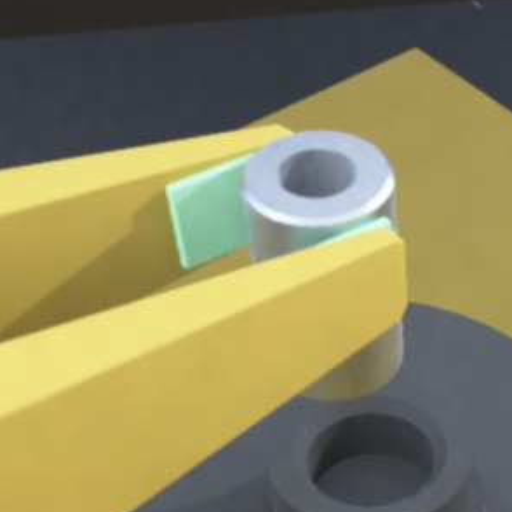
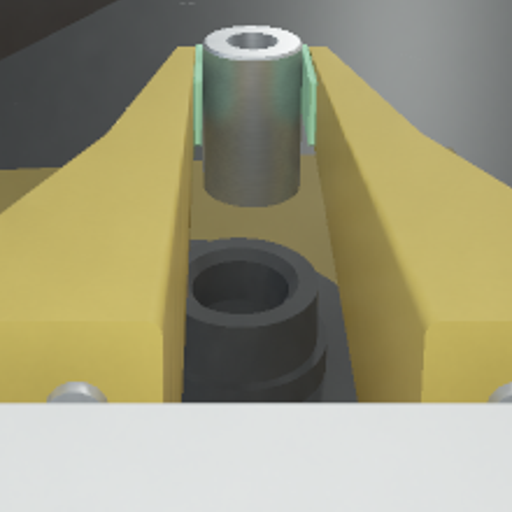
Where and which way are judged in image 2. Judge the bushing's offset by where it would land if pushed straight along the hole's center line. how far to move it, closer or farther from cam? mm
farther, 5.1 mm

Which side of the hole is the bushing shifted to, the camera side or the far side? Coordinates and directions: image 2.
The camera side, 5.1 mm.

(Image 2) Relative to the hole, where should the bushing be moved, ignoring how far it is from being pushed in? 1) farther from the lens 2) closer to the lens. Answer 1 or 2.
1

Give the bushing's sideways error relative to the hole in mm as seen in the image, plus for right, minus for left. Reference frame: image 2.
+2.1 mm
